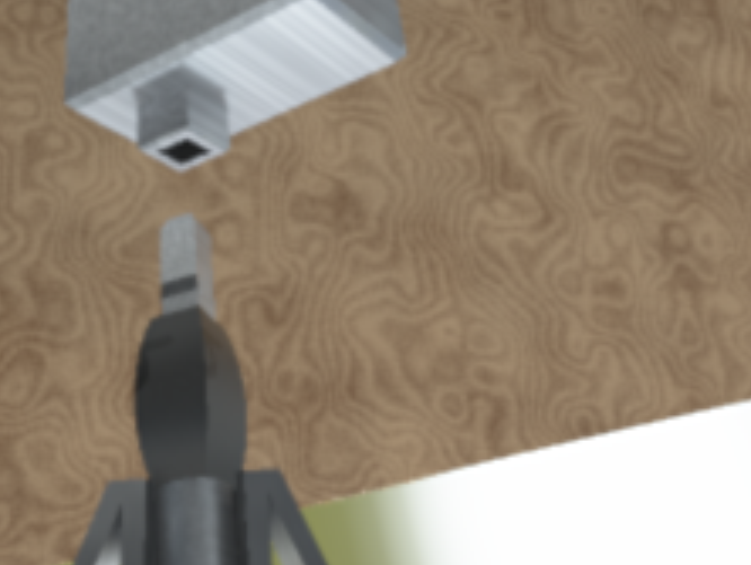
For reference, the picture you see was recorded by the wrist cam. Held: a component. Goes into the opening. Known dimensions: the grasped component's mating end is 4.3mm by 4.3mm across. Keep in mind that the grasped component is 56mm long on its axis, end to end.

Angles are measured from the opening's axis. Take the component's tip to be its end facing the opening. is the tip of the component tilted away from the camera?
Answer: yes

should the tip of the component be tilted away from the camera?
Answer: no

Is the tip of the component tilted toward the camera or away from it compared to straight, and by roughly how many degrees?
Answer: Away from the camera, 5°
